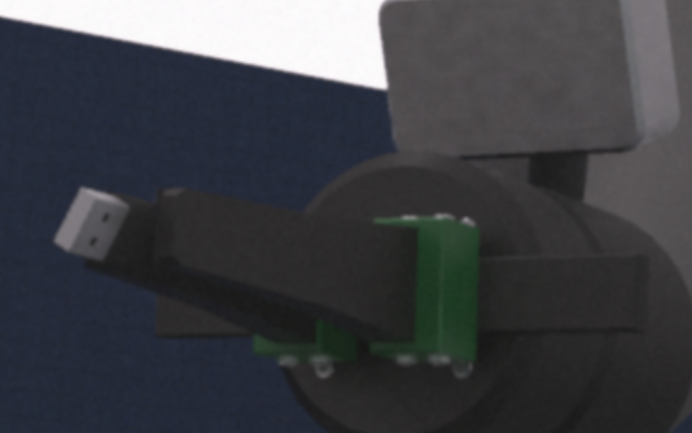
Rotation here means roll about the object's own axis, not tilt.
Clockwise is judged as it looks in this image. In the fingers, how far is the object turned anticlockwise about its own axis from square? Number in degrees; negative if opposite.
-29.6

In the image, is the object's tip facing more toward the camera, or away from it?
toward

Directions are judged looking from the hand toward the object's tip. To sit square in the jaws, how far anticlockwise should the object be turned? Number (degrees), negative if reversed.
-29.6

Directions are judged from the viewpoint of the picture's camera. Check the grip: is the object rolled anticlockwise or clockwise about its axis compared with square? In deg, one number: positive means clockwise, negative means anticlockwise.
29.6

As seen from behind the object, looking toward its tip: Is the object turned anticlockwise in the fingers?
yes
